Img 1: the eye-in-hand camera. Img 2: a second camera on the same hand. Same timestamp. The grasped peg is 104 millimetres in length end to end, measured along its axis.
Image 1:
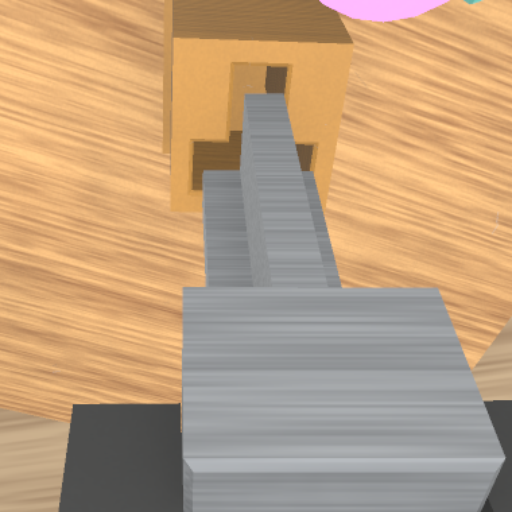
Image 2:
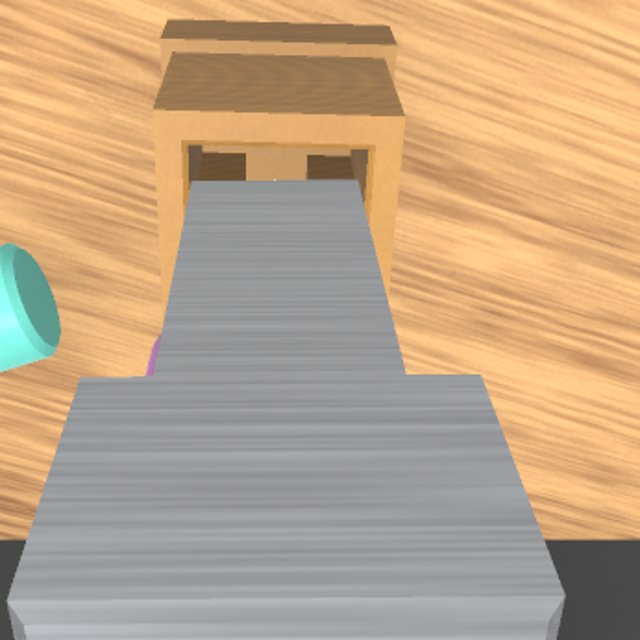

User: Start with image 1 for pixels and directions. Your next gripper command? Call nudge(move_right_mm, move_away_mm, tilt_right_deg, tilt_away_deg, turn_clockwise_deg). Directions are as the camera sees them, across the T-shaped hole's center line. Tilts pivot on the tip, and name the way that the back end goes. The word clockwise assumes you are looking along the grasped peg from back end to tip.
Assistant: nudge(-0.2, 0.0, 1, -2, 2)
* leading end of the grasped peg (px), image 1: (259, 152)
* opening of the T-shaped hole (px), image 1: (255, 134)
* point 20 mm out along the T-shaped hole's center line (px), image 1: (262, 174)
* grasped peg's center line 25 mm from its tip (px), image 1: (269, 214)
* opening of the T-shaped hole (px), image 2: (276, 239)
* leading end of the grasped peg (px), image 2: (275, 262)
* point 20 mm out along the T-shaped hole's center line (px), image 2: (276, 291)
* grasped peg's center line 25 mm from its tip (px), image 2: (276, 330)
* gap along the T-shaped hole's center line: 10 mm
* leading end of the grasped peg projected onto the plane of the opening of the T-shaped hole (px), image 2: (275, 239)
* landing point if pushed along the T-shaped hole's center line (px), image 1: (255, 134)
